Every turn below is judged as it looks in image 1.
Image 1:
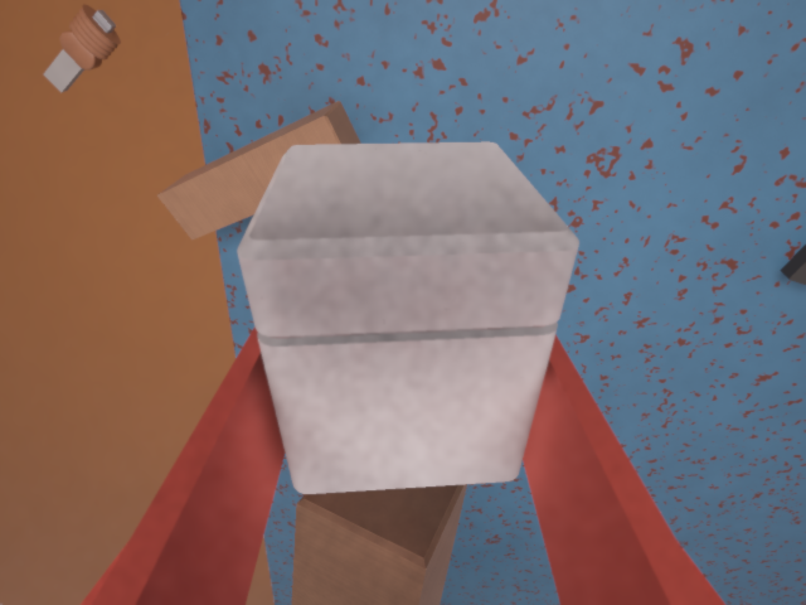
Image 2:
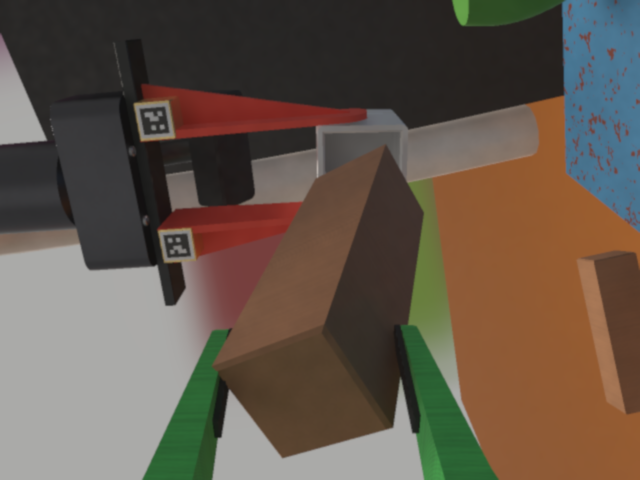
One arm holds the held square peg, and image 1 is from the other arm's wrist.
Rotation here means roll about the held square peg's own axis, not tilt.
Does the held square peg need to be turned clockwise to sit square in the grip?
no
